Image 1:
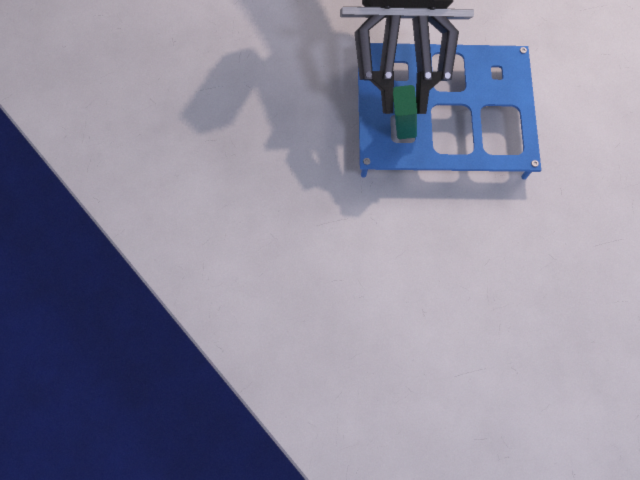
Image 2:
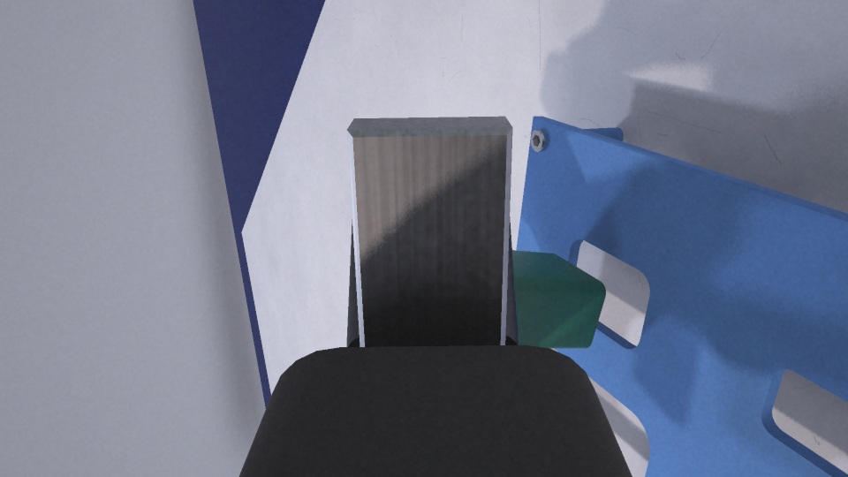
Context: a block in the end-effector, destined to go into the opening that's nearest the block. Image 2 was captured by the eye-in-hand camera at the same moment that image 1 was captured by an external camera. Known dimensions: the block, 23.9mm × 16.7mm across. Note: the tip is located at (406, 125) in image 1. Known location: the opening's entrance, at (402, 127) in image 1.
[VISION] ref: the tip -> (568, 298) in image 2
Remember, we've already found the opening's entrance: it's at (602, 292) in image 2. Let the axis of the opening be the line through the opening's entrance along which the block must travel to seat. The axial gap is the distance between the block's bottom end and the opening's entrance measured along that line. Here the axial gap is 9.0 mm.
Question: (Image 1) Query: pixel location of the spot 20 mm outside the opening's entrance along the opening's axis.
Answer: (406, 116)
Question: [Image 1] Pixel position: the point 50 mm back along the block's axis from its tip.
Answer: (404, 100)
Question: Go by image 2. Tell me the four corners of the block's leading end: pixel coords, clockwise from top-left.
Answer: (549, 250), (609, 286), (589, 352), (534, 309)
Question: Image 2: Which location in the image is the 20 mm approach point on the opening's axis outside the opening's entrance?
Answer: (537, 305)
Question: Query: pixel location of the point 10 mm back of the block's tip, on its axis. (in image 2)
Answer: (534, 297)
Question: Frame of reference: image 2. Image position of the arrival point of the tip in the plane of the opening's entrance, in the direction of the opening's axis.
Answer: (596, 292)
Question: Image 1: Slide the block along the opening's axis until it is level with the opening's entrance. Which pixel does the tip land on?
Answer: (404, 130)
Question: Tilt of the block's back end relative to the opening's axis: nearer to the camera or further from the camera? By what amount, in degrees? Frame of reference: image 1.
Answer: Nearer, 8°
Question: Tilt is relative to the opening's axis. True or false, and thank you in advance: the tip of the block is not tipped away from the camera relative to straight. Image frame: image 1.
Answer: False
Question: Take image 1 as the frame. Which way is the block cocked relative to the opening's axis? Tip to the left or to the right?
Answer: Right
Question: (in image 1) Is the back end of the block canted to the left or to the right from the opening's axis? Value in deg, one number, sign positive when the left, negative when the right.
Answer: 8
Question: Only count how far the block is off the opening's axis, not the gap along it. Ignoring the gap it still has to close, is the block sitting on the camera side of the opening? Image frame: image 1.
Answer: Yes
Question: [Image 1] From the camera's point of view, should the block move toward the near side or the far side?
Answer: Toward the far side.
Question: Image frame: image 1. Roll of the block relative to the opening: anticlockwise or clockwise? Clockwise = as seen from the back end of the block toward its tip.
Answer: Anticlockwise
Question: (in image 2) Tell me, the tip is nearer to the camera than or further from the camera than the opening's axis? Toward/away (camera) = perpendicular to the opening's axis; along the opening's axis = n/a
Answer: Further
